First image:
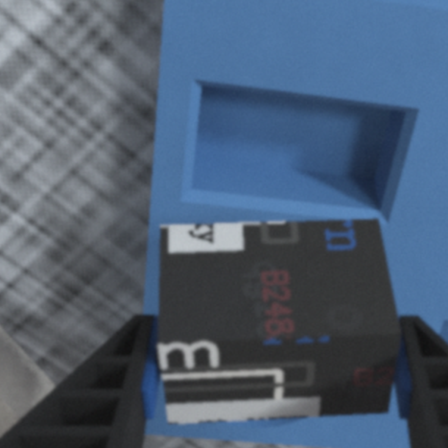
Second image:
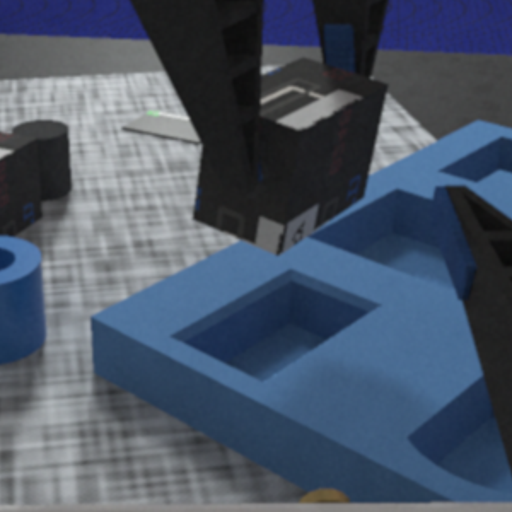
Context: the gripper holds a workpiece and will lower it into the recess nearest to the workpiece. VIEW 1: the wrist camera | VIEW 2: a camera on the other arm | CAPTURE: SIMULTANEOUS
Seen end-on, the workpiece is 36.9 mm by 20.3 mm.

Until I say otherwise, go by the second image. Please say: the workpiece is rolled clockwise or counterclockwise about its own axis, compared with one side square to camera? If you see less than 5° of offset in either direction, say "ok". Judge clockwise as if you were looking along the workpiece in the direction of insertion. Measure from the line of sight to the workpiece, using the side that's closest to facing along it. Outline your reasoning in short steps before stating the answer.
Across its leading end, its midline runs from (240, 191) to (324, 225)
Square to the camera, that would run from (233, 200) to (329, 216)
So it's rolled about 26° clockwise
So: Clockwise
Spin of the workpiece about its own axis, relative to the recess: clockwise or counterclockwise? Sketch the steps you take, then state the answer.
Across its leading end, its midline runs from (240, 191) to (324, 225)
Matched to the recess, that would run from (244, 190) to (320, 227)
So it's rolled about 8° counterclockwise
So: Counterclockwise
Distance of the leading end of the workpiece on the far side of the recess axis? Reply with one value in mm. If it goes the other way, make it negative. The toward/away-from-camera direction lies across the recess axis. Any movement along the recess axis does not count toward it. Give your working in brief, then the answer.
The second image: leading end at (281, 208), recess at (278, 320)
The first image: leading end at (270, 265), recess at (296, 156)
Let g be the gap along the axis, d the offset away from the second image's camera, and s the offset to the right in the second image
s ≈ -0.2 mm
In the second image it looks 23.4 mm out along the axis: 0.86 g + 0.51 d = 23.4
In the first image it looks -6.2 mm across the axis (right is positive): 0.91 d + 0.41 s = -6.2
Solving: g = 31.2 mm, d = -6.7 mm
So: -6.7
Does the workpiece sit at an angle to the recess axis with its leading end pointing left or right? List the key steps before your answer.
Leading end at (281, 208)
20 mm back along its center line: (297, 119)
If it were straight, that would be at (284, 117)
The difference has a component of 12.3 px right
At about 5.01 px/mm, that's 12.3 / 5.01 = 2.5 mm
Its tail end leans asin(2.5 / 20) = 7° that way, so its leading end points left
So: Left
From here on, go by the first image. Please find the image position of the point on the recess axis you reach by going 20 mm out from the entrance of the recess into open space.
(301, 213)
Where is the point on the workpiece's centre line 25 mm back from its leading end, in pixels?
(279, 374)
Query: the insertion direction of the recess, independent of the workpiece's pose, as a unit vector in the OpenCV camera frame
[-0.05, -0.68, 0.73]
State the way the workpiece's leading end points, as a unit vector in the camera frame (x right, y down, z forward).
[-0.08, -0.77, 0.64]
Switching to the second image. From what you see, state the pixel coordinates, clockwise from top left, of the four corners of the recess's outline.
(181, 335), (291, 273), (370, 305), (262, 375)
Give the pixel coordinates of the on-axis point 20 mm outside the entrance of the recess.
(281, 241)
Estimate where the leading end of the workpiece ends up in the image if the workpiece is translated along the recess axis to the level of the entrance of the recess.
(277, 335)
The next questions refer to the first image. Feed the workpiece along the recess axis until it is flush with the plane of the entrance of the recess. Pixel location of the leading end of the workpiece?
(266, 170)
